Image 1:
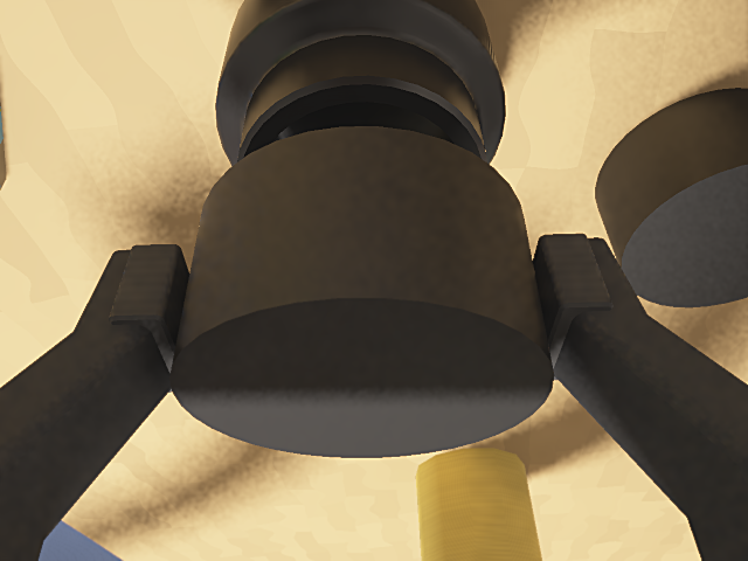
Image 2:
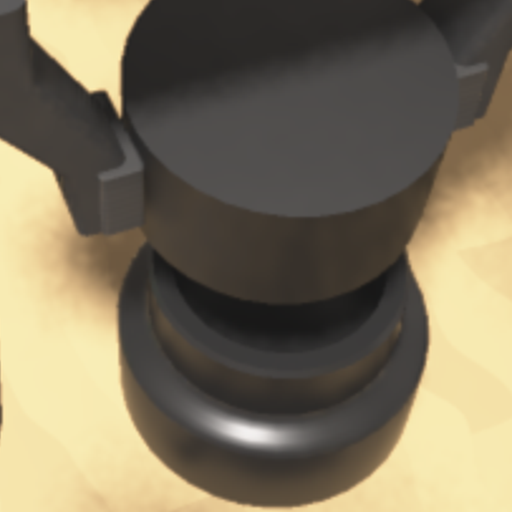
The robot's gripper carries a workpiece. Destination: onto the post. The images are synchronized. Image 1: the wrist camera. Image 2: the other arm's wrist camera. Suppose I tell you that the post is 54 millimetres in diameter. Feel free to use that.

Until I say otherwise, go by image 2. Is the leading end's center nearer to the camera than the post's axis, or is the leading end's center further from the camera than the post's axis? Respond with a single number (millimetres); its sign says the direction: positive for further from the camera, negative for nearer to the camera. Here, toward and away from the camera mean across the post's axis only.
5.1

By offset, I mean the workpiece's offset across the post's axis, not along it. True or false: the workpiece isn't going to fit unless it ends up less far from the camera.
True

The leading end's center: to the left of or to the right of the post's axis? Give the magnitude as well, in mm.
3.2 mm left

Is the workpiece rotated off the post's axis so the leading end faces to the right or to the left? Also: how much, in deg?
2° left

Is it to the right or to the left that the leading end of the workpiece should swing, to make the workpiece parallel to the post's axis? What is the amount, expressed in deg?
2° right
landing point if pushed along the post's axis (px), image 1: (361, 168)
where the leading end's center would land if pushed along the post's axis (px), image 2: (265, 235)
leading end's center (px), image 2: (273, 168)

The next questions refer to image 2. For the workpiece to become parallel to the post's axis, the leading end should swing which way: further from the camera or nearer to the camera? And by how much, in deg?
5° nearer
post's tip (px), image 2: (278, 257)
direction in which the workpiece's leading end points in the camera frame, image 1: [-0.01, -0.83, 0.56]
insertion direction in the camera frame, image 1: [-0.03, -0.77, 0.64]
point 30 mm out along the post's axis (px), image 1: (365, 300)
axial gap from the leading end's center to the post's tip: 22.2 mm
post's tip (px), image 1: (362, 190)
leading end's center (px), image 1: (363, 247)

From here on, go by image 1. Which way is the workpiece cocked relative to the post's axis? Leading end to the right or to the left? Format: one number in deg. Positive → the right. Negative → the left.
1

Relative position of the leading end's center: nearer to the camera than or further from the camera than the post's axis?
nearer

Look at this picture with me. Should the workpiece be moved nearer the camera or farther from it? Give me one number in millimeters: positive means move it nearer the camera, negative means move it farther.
-6.0 mm
